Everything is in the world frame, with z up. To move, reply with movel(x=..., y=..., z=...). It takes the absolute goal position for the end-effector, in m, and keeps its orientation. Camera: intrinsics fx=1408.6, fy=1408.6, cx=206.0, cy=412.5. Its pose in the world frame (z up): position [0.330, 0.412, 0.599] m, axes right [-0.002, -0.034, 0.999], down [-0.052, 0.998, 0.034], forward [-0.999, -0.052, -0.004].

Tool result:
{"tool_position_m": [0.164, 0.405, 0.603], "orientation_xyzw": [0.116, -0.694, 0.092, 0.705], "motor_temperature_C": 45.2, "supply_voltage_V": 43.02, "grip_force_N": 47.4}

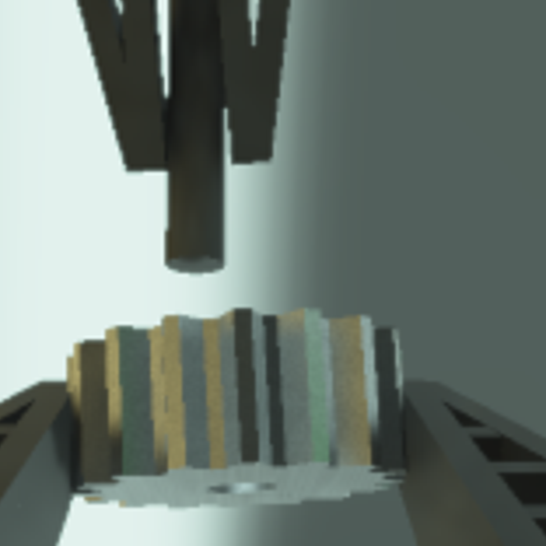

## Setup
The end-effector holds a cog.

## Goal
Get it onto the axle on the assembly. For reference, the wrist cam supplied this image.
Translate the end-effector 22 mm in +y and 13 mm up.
movel(x=0.164, y=0.427, z=0.616)
